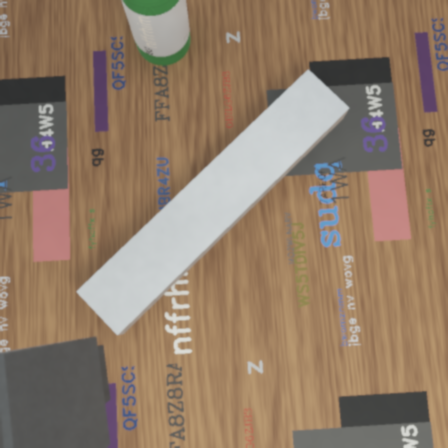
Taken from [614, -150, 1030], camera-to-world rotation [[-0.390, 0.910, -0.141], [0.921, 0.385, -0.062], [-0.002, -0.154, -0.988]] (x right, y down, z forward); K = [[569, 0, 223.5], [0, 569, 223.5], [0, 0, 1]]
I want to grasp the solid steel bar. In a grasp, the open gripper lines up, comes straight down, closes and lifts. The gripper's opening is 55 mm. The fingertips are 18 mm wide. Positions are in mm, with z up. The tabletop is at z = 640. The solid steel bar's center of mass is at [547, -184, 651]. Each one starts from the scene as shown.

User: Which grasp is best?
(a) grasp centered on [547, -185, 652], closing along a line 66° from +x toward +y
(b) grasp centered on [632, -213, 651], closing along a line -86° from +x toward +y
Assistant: (a)
